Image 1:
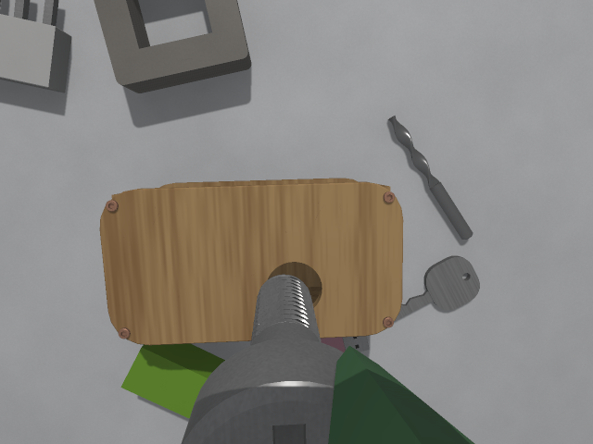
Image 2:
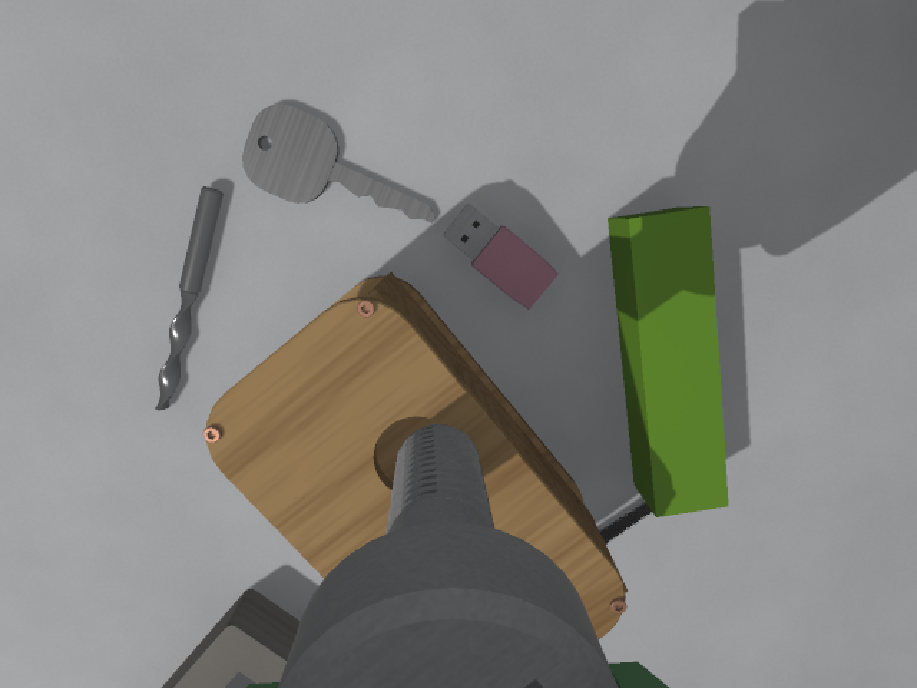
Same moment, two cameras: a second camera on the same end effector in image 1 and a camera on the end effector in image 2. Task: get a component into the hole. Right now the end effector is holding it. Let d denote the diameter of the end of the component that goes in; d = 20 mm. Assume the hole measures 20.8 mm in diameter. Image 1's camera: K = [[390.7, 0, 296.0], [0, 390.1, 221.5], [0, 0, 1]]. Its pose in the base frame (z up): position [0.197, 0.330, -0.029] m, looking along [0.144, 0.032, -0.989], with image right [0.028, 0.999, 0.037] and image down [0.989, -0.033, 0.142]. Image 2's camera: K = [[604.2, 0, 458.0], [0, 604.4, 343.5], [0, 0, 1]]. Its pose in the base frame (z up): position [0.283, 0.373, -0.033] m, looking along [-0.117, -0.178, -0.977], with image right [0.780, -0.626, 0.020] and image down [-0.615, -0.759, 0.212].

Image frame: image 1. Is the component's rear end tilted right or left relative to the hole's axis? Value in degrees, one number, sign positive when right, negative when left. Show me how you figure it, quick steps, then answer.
Tip at [283, 299]
50 mm back along its center line: [286, 376]
If it were straight, that would be at [284, 369]
The difference has a component of 1.5 px right
At about 4.17 px/mm, that's 1.5 / 4.17 = 0.4 mm
Its rear end leans asin(0.4 / 50) = 0° that way
=> 0
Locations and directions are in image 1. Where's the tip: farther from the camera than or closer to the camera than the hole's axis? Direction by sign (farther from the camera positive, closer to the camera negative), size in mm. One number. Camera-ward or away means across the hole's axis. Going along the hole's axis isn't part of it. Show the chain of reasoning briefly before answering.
Image 1: tip at [283, 299], hole at [293, 289]
Image 2: tip at [438, 462], hole at [417, 458]
Let g be the gap along the axis, d the offset away from image 1's camera, and s the offset to the right in image 1
s ≈ -3.9 mm
In image 1 it looks 3.1 mm out along the axis: 0.31 g + 0.95 d + 0.04 s = 3.1
In image 2 it looks 0.4 mm out along the axis: 0.39 g - 0.67 d - 0.63 s = 0.4
Solving: g = 0.4 mm, d = 3.3 mm
=> 3.3
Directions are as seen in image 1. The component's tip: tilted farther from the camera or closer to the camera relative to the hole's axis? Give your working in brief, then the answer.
Tip at [283, 299]
50 mm back along its center line: [286, 376]
If it were straight, that would be at [284, 369]
The difference has a component of 7.7 px farther from the camera
At about 3.89 px/mm, that's 7.7 / 3.89 = 2.0 mm
Its rear end leans asin(2.0 / 50) = 2° that way, so its tip points closer to the camera
=> closer
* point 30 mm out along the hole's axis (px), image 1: [297, 321]
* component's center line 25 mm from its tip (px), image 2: [440, 509]
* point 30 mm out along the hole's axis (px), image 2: [410, 521]
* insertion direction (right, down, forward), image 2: [-0.02, -0.21, 0.98]
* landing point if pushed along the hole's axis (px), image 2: [438, 461]
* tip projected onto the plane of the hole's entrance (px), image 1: [283, 298]
